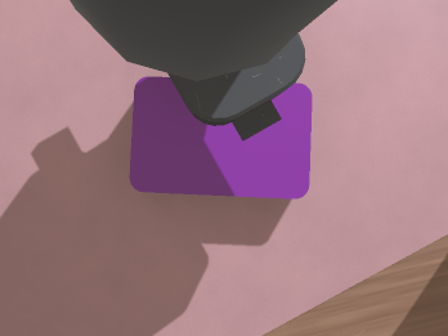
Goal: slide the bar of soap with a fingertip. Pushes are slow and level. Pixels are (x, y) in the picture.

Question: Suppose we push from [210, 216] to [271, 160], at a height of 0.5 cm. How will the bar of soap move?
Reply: It slides, and turns counterclockwise by about 30° (seen from above).
